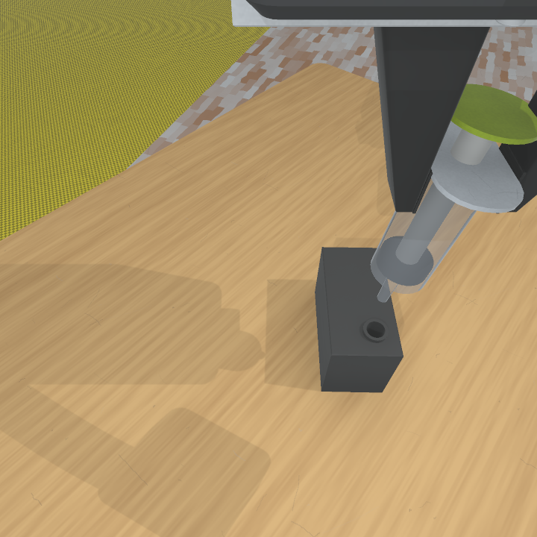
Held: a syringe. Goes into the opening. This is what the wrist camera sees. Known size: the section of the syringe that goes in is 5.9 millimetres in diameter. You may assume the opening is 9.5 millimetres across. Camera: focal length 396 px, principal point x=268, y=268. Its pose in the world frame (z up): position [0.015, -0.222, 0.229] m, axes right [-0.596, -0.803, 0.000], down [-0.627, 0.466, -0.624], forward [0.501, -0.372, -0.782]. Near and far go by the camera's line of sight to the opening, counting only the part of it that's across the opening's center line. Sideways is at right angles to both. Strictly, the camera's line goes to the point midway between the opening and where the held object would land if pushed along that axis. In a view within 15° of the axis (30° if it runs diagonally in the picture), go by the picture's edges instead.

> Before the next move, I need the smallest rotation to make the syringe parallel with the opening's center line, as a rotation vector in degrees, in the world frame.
[-5, 4, 0]
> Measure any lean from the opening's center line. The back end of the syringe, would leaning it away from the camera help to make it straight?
No
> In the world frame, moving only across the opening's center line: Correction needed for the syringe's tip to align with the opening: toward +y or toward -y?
-y
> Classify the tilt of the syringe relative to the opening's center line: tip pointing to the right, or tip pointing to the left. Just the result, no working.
Left
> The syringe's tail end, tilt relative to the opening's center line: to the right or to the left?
Right
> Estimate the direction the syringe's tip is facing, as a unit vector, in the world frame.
[0.06, 0.09, -0.99]
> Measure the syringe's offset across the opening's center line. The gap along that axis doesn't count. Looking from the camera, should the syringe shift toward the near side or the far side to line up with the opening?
Far side
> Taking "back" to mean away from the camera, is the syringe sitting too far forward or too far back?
too far forward
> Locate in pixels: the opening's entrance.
x=375, y=329
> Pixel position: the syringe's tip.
x=382, y=298
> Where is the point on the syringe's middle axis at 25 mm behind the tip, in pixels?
x=402, y=263
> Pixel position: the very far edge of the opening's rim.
x=378, y=322
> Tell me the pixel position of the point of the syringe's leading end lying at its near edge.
x=380, y=301
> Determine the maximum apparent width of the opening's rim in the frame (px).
19 px
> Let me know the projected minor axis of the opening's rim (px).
15 px
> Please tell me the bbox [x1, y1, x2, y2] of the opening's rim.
[366, 321, 385, 337]
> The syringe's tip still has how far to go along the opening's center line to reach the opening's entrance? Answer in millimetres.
29 mm
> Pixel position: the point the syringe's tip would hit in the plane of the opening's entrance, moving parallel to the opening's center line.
x=369, y=330
